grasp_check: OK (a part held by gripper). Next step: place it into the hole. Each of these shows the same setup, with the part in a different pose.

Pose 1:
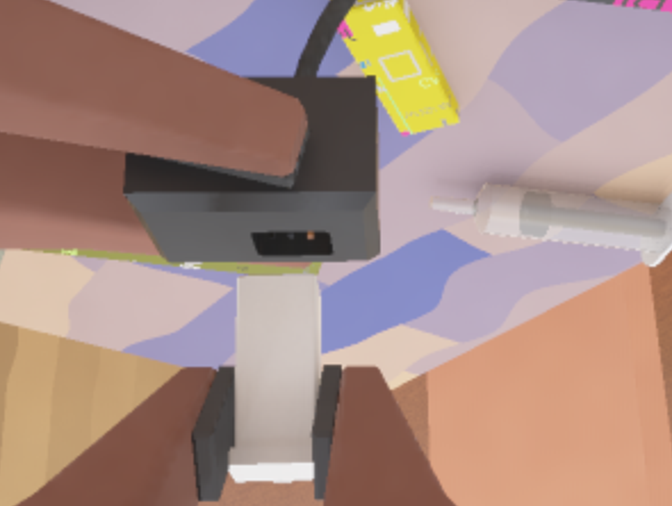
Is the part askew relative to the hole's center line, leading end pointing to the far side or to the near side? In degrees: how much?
4° to the far side
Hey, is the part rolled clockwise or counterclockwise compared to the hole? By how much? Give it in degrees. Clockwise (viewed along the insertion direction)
0°
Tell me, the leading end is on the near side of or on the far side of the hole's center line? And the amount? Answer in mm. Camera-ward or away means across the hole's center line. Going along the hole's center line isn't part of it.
3.8 mm to the near side

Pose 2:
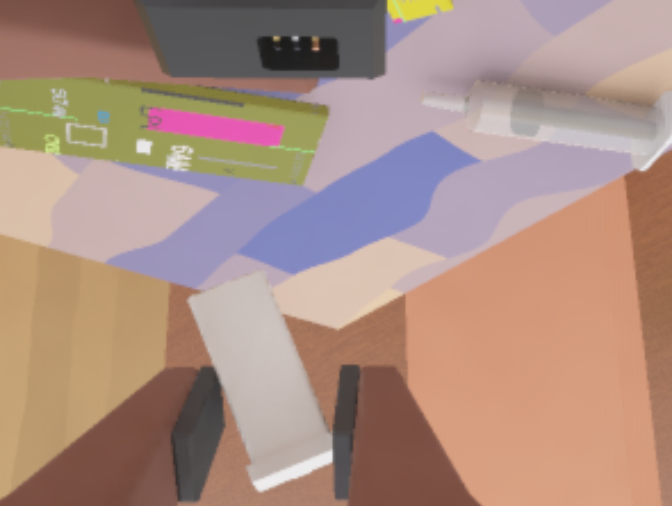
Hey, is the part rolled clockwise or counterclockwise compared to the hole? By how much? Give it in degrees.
0°
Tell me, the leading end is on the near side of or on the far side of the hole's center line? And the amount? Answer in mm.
3.1 mm to the far side

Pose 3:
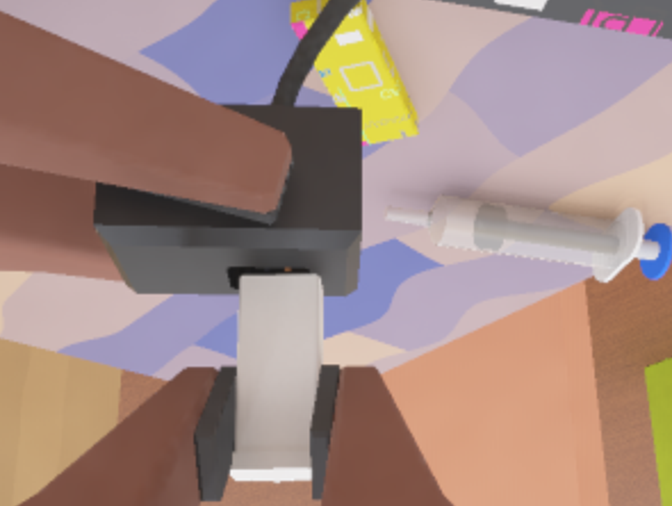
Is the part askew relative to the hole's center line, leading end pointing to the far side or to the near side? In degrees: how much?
0°
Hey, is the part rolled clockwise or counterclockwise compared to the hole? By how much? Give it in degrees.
4° counterclockwise
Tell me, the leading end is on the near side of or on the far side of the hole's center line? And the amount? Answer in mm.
0.9 mm to the near side
